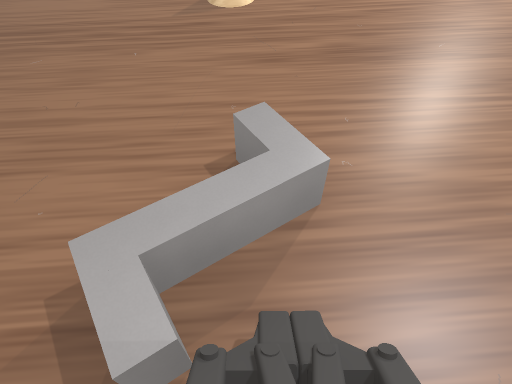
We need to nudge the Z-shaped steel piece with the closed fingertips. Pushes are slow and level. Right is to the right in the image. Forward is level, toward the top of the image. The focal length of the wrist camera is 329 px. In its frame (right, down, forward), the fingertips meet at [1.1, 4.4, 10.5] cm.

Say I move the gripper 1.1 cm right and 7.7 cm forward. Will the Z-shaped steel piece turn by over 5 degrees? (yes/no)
yes

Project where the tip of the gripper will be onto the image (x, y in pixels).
[302, 162]

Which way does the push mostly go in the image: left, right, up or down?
up

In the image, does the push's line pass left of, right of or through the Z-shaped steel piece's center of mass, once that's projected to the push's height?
Right of it
